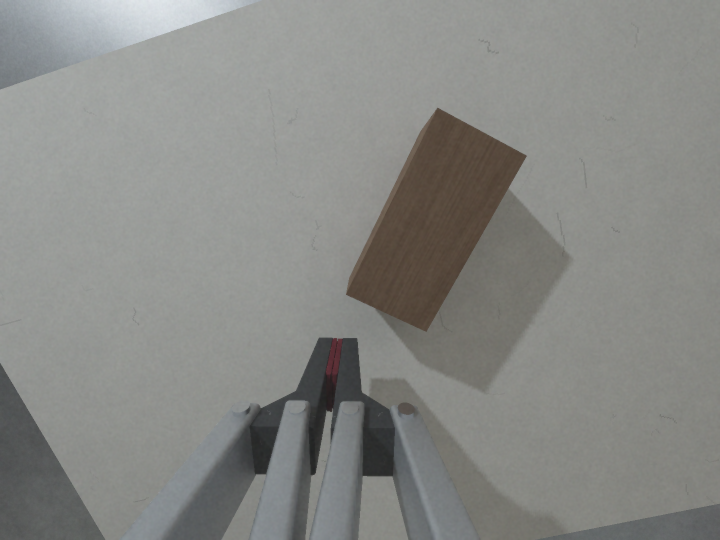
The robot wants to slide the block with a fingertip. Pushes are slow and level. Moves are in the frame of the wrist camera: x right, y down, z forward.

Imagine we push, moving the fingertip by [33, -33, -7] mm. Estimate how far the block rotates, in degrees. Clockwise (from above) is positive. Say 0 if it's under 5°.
-15

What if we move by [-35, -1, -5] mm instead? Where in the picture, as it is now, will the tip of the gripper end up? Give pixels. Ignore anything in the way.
[252, 355]

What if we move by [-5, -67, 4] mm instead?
[328, 201]
